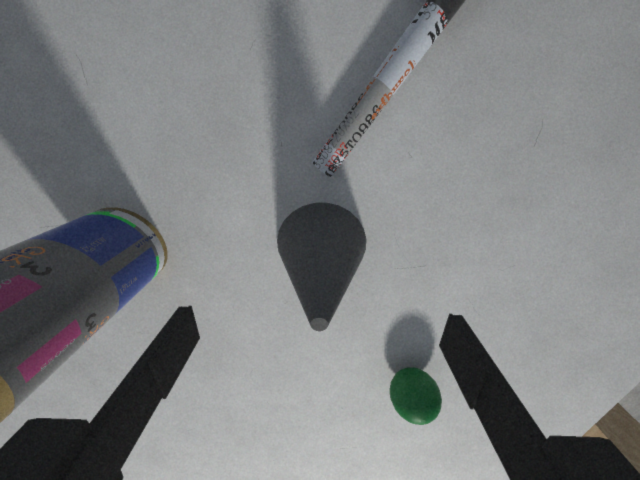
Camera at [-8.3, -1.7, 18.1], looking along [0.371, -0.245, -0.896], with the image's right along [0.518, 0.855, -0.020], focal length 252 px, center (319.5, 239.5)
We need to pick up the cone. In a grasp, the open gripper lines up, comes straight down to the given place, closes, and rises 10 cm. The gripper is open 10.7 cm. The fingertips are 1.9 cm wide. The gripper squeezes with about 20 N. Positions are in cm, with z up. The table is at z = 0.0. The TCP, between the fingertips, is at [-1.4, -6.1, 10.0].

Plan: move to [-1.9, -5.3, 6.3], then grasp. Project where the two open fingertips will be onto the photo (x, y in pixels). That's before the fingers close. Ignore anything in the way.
[230, 260] and [425, 266]

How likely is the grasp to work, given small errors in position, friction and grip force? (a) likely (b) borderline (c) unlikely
c
